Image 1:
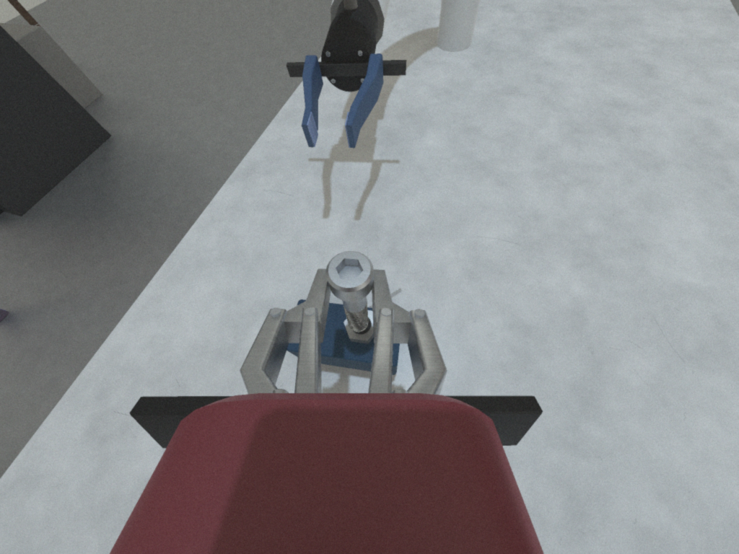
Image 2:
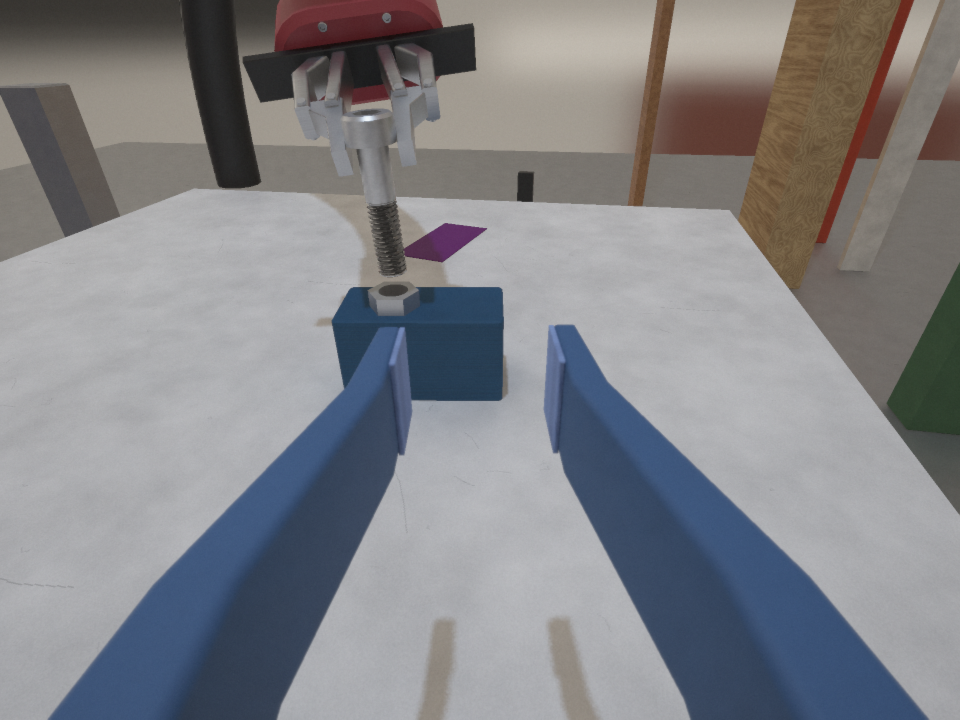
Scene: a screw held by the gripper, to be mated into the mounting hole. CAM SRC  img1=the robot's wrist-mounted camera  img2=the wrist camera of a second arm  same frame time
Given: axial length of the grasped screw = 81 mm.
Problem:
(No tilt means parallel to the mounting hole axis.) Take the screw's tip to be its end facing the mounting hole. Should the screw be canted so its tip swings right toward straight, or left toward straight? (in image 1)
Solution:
Right
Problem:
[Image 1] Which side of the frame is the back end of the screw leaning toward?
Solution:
Right
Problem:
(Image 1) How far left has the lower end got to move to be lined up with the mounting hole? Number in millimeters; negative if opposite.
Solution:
-1.5
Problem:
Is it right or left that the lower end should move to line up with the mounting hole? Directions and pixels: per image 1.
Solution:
Right
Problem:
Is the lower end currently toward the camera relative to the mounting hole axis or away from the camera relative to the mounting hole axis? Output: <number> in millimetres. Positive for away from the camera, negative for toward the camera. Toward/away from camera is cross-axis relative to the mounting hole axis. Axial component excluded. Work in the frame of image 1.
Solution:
-1.2
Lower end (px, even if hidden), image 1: [358, 322]
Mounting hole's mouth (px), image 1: [361, 324]
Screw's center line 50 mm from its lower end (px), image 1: [353, 294]
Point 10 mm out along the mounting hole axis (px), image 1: [359, 320]
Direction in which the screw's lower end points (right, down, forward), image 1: [0.02, 0.49, 0.87]
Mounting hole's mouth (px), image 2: [393, 290]
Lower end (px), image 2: [393, 271]
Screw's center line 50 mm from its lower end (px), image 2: [377, 179]
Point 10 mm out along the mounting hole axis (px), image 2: [391, 273]
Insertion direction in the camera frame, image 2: [0.01, 0.84, 0.53]
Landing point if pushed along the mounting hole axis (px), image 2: [395, 288]
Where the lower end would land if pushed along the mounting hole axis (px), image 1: [359, 326]
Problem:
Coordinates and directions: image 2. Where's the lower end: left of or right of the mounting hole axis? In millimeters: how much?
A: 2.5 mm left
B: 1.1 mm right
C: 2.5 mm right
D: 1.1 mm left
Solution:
B
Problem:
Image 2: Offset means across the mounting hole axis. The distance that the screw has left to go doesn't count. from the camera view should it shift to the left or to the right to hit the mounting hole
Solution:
to the left
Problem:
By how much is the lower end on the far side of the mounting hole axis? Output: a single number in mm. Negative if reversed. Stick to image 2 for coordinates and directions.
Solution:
1.6
